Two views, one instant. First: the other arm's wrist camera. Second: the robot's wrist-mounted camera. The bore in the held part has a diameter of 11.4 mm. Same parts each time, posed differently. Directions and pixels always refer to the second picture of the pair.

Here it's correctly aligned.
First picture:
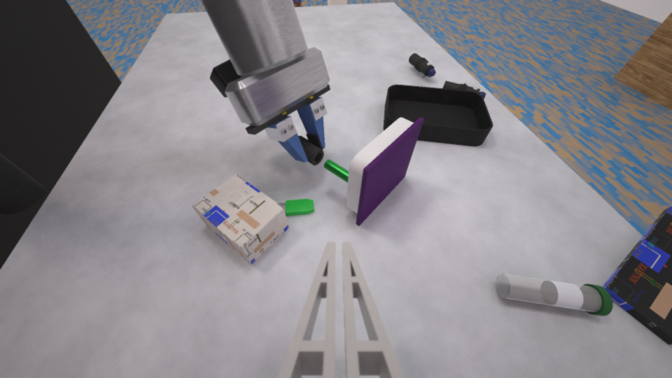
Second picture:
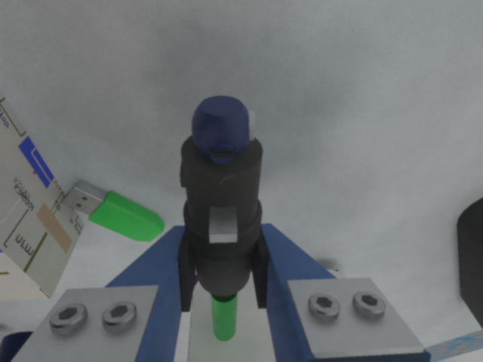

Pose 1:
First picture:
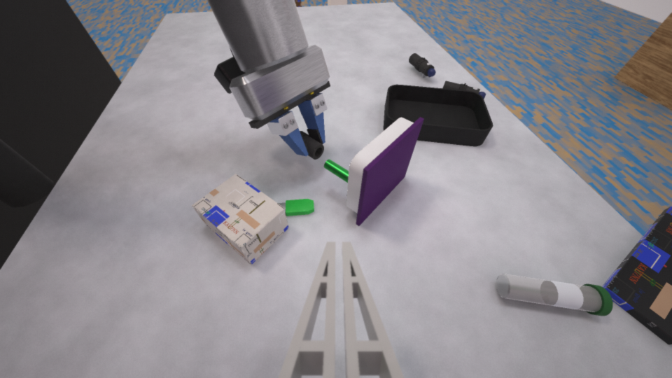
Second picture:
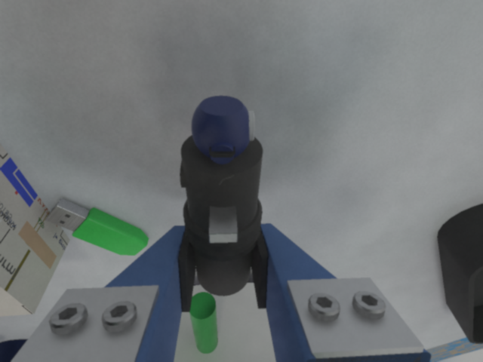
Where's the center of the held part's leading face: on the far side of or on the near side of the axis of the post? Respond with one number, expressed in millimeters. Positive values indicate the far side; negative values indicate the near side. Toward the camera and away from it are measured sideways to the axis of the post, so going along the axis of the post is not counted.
1.7
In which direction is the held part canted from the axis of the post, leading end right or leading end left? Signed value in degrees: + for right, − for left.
0
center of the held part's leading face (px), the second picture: (223, 270)
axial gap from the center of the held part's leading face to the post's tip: 20.4 mm

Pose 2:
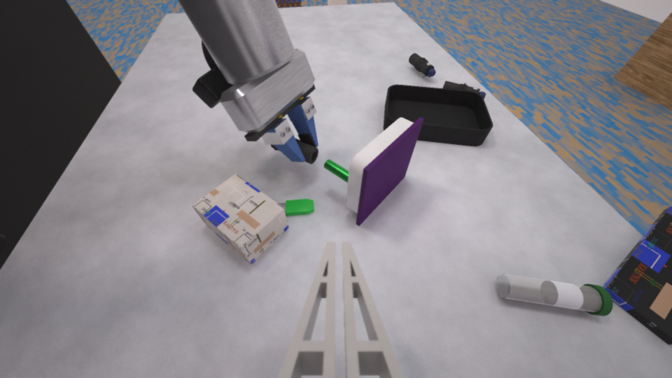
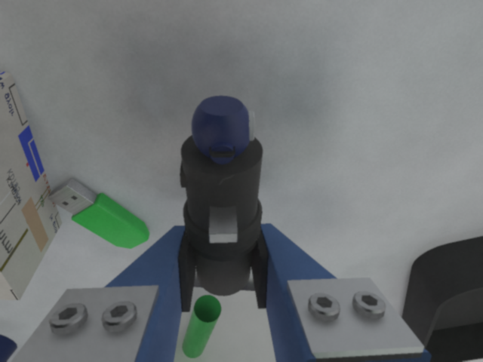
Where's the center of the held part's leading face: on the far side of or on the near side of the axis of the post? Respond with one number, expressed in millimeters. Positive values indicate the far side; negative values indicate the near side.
4.1
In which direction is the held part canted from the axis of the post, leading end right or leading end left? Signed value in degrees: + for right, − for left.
11
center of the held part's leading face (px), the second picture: (223, 270)
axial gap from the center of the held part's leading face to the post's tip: 20.7 mm

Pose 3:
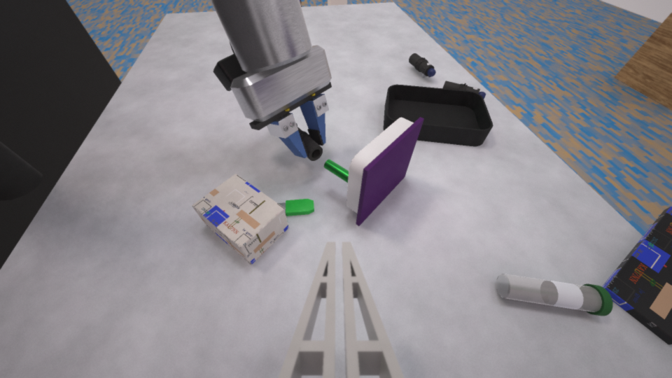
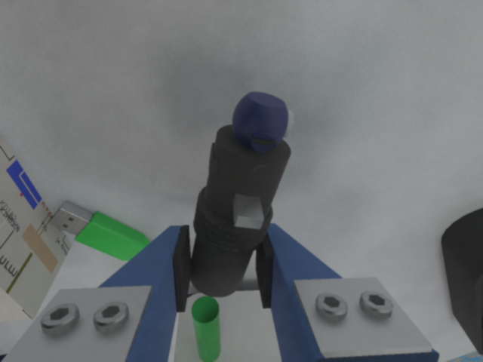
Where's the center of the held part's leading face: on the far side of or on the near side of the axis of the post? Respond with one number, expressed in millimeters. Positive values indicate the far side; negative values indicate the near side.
1.6
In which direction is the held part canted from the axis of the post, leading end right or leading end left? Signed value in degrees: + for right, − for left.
-12
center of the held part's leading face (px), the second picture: (215, 273)
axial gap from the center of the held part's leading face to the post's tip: 20.4 mm
